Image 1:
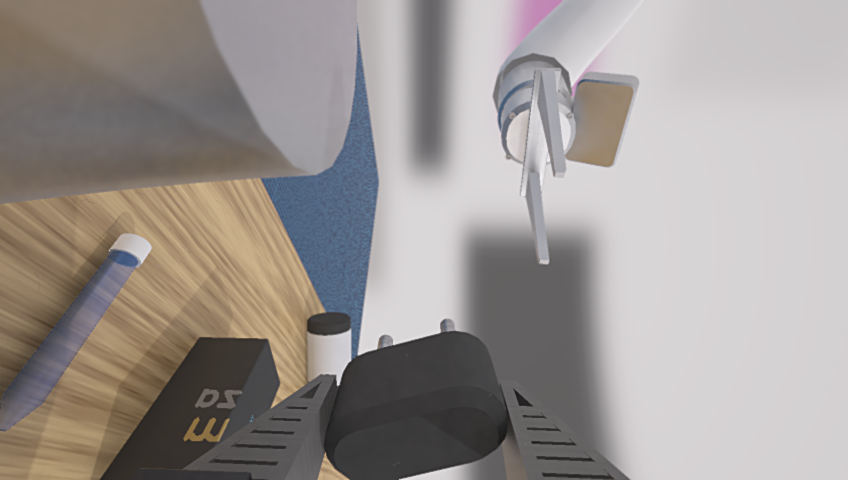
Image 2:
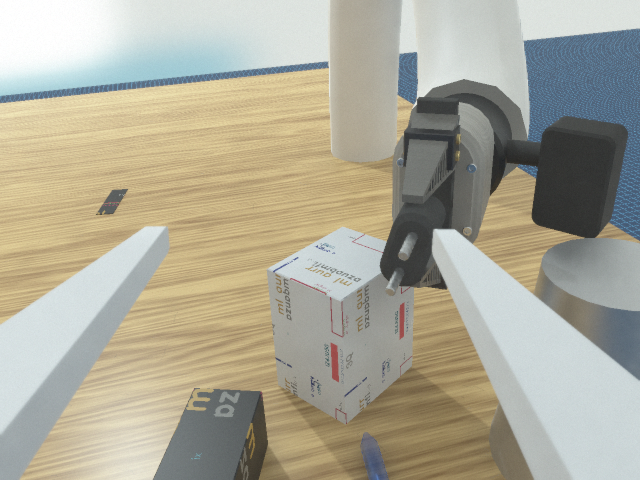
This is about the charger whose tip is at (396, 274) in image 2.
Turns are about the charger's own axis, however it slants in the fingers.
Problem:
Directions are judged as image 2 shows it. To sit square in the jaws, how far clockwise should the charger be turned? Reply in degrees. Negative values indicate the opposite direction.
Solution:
-16.7
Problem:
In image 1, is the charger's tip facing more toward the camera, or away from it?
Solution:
away
